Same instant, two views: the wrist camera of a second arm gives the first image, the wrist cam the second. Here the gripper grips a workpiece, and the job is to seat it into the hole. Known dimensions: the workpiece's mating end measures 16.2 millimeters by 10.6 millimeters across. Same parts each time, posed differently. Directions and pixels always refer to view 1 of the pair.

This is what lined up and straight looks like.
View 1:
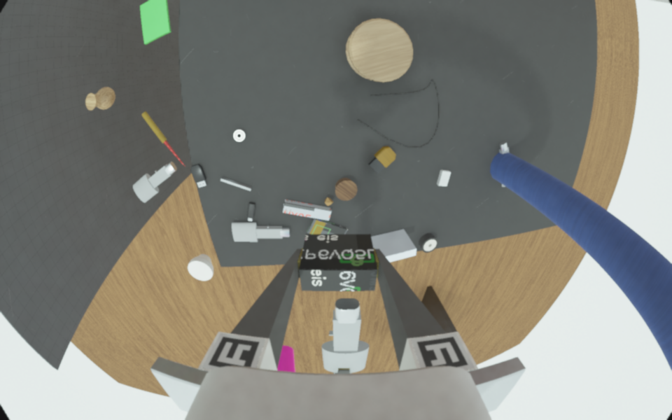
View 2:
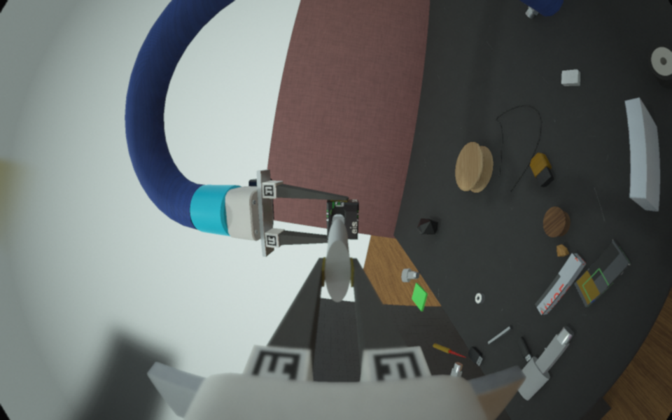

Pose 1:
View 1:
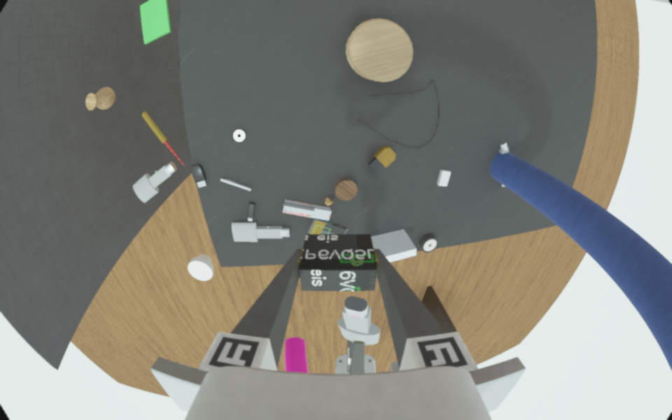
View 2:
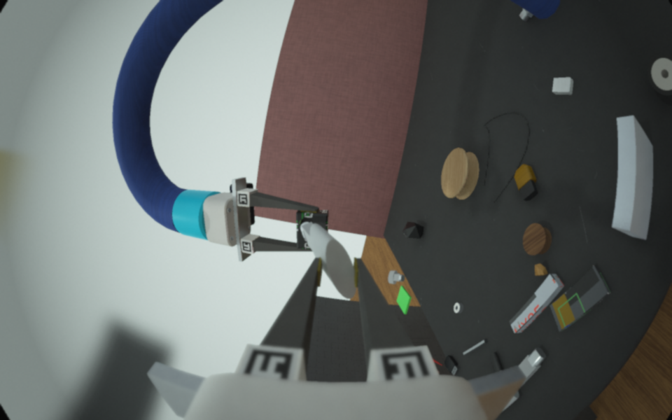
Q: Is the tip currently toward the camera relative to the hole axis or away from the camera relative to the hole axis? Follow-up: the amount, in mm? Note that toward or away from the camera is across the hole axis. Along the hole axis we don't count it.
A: away, 3.7 mm
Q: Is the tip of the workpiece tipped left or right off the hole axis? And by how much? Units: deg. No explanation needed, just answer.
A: left, 5°
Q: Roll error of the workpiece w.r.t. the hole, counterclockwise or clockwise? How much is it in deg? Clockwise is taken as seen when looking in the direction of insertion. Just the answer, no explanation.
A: counterclockwise, 19°

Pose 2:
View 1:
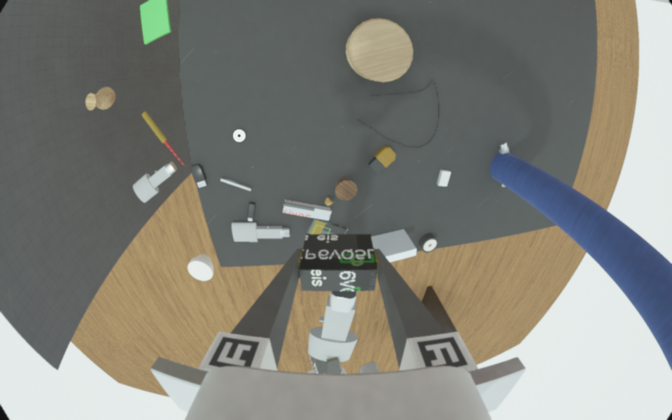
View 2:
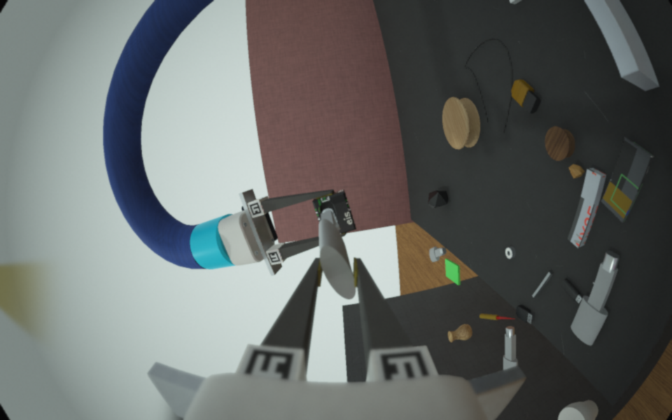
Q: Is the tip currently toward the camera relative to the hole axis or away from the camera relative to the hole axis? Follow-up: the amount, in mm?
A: away, 1.0 mm
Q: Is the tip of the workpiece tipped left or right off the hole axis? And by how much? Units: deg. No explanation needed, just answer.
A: right, 7°
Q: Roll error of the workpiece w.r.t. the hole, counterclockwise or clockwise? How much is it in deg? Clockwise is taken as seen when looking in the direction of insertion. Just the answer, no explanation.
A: counterclockwise, 5°

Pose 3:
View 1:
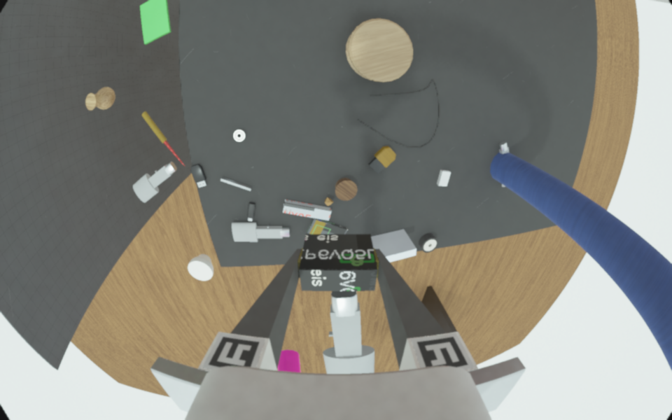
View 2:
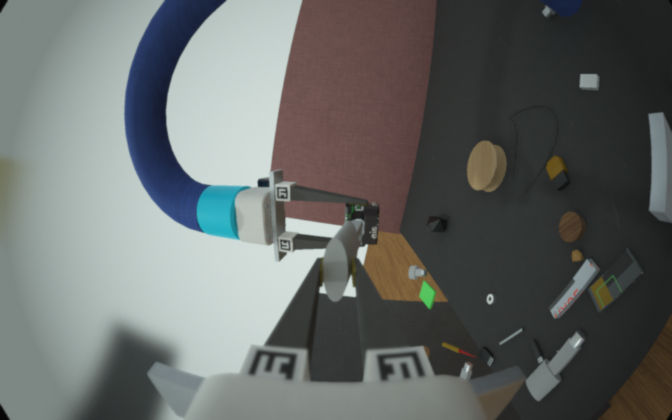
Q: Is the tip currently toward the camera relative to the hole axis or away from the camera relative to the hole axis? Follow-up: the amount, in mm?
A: toward, 0.2 mm
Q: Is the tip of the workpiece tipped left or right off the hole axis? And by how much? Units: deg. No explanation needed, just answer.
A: left, 5°
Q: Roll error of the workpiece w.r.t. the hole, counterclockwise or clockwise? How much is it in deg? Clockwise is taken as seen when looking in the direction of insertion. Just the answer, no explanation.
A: 0°

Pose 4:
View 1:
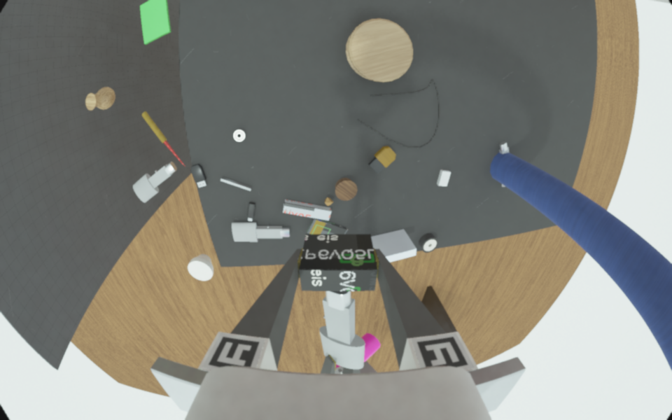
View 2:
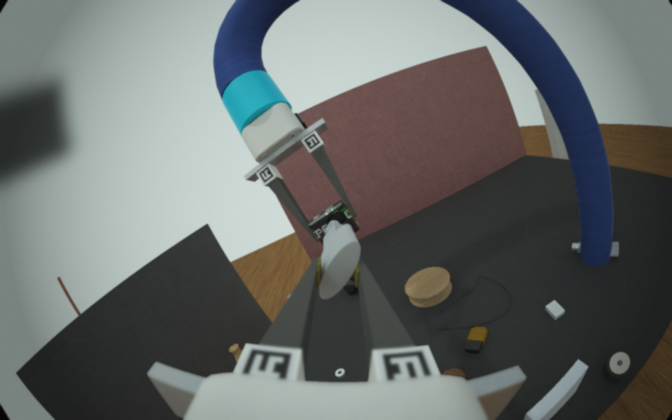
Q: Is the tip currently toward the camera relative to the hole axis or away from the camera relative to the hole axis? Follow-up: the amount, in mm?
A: away, 2.0 mm
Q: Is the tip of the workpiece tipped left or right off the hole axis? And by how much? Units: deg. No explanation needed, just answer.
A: left, 3°
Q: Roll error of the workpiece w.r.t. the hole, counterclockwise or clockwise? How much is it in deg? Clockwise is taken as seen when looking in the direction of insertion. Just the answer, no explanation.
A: counterclockwise, 26°

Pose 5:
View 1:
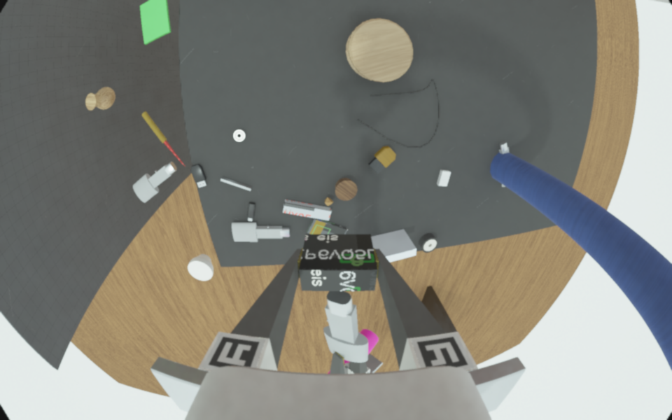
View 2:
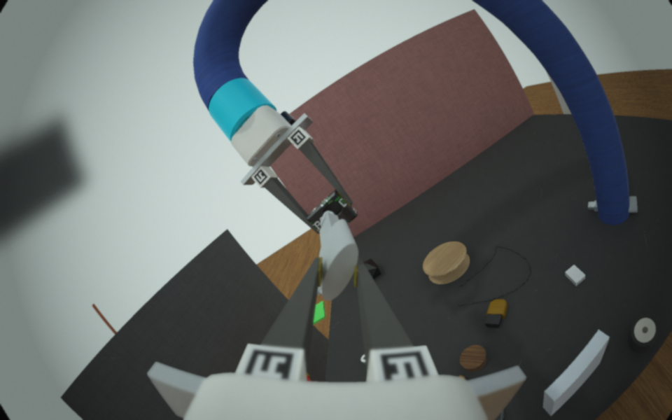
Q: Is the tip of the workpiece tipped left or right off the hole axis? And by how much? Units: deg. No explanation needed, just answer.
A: left, 5°
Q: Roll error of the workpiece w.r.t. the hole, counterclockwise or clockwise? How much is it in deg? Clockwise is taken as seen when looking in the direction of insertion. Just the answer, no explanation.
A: counterclockwise, 23°
